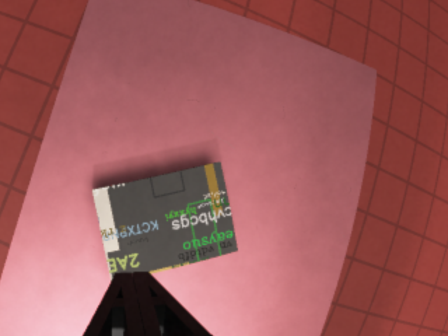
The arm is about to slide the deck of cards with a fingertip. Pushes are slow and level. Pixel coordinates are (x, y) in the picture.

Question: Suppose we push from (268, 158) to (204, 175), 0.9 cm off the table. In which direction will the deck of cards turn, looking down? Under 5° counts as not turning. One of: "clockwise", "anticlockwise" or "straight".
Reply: anticlockwise
